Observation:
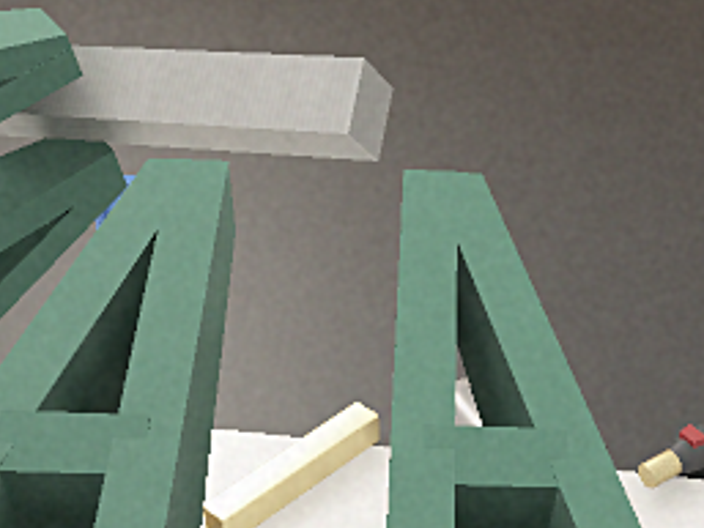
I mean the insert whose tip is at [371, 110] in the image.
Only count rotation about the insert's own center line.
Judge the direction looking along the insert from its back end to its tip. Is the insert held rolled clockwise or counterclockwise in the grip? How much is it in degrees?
Clockwise, 32 degrees
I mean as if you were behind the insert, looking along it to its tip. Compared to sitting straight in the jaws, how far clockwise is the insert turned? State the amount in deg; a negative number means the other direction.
32
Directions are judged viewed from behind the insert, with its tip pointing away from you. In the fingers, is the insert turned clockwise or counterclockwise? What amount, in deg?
Clockwise, 32 degrees
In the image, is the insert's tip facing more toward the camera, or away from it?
Toward
